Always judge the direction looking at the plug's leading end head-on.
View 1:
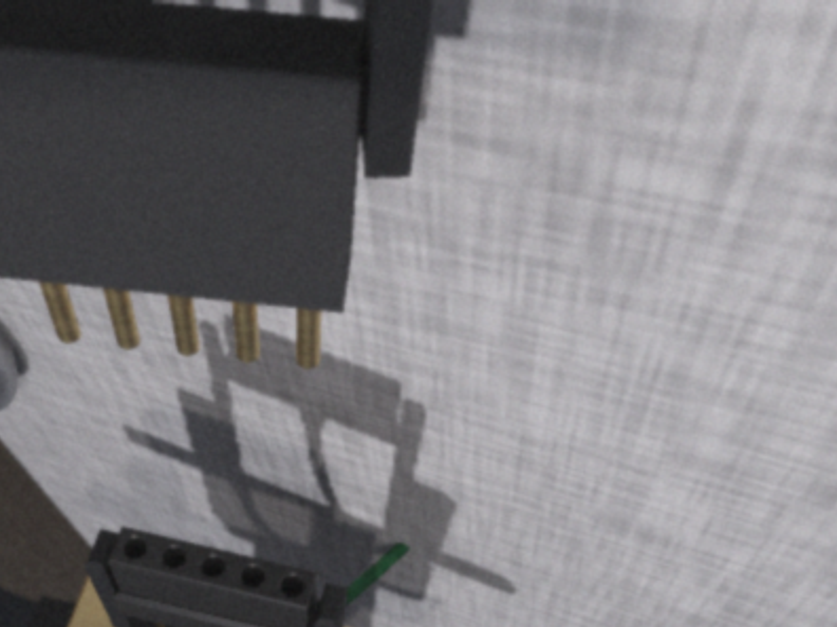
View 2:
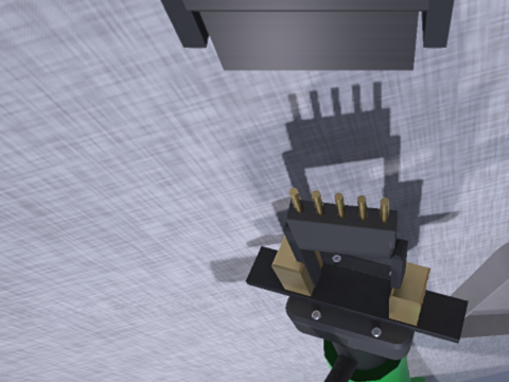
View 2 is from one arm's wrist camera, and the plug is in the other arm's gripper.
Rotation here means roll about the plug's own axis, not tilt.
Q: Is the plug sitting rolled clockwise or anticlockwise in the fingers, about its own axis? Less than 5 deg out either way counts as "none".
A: anticlockwise

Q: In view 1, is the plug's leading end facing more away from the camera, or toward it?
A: away

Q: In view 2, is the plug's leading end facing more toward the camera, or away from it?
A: toward

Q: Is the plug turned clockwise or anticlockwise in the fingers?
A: anticlockwise
